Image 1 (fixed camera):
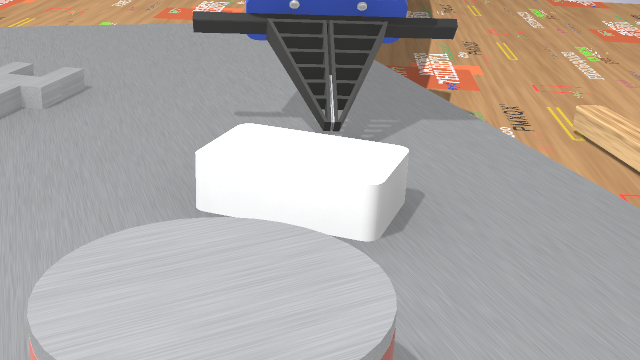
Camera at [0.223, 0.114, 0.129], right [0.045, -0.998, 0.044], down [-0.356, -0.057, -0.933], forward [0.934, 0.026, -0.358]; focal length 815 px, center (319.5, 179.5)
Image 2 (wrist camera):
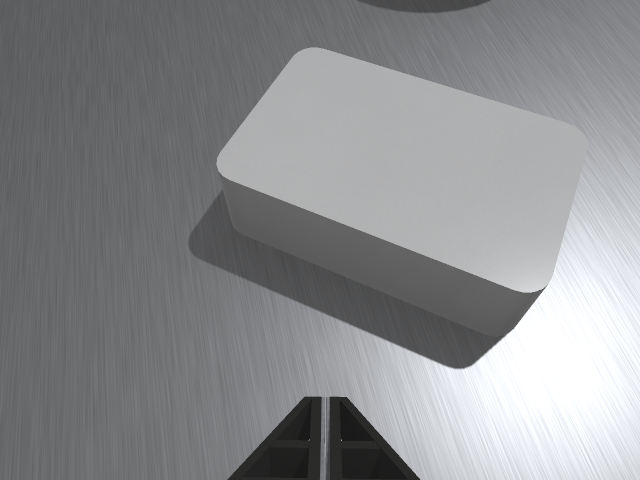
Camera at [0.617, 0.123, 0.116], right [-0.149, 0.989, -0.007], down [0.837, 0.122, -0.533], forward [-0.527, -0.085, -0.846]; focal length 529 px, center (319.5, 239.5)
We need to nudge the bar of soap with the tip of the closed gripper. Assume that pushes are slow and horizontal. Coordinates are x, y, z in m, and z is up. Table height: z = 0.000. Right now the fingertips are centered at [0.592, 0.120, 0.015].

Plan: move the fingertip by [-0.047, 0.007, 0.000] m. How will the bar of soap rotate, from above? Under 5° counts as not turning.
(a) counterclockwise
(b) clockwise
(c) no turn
c

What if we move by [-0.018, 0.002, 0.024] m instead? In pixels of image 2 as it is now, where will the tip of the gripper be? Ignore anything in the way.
[350, 266]

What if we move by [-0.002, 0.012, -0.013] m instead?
[383, 430]

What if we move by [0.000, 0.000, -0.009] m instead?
[325, 426]

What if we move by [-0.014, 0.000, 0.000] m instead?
[335, 344]

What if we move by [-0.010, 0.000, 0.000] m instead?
[333, 362]
